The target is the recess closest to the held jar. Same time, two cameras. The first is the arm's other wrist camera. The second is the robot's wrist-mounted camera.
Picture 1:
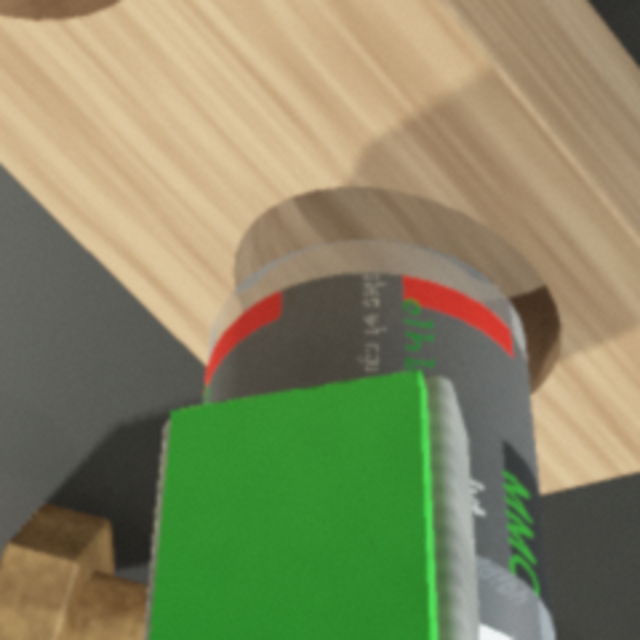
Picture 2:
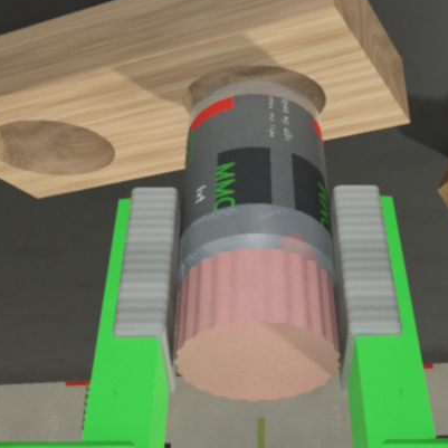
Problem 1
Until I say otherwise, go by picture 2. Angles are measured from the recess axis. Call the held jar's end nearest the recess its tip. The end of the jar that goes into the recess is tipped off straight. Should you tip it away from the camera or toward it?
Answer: toward
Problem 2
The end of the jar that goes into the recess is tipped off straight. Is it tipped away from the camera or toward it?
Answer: away
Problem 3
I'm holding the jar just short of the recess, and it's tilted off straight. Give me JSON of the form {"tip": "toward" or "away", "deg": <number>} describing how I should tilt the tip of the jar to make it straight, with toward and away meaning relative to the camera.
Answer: {"tip": "toward", "deg": 16}
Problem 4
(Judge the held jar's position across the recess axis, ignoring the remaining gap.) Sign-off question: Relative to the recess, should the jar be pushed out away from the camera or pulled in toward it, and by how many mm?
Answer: In toward the camera, 1.6 mm
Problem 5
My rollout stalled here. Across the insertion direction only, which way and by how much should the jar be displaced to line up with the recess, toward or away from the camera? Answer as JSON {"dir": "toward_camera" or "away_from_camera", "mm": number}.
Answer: {"dir": "toward_camera", "mm": 1.6}
